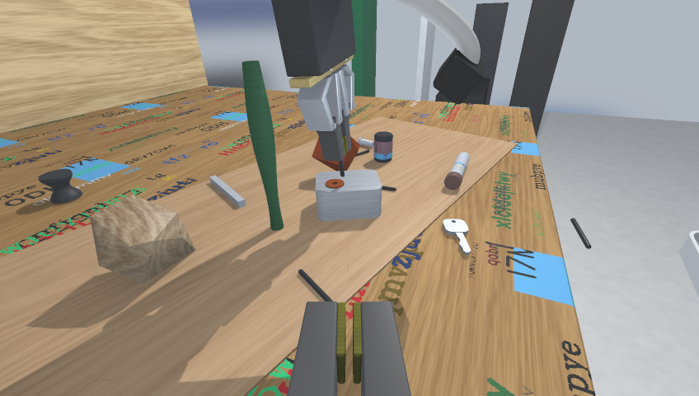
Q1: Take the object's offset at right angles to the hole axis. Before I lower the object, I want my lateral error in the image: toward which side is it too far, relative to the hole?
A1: The right.
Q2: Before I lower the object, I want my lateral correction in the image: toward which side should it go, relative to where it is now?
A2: The left.
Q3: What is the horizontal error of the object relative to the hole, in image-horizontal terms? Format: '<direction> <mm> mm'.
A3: right 8.2 mm
